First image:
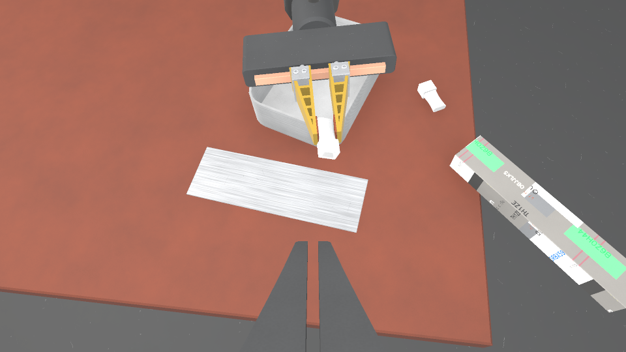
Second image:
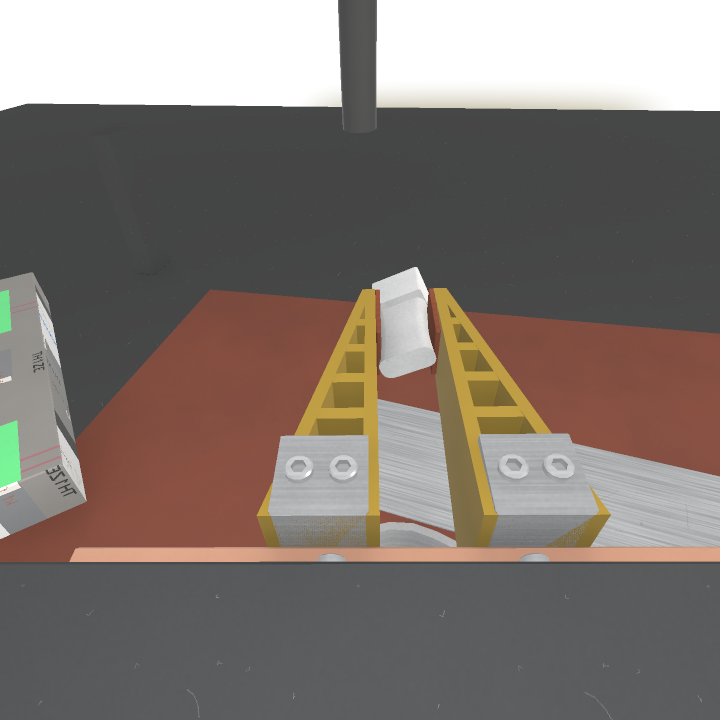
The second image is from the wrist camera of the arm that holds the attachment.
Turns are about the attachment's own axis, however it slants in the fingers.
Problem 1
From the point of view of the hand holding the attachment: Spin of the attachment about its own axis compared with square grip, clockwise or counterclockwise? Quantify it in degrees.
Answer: Counterclockwise, 23.5°
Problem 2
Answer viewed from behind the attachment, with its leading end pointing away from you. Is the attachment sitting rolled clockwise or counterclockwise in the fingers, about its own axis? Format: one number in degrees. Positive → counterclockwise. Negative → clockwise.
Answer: 23.5
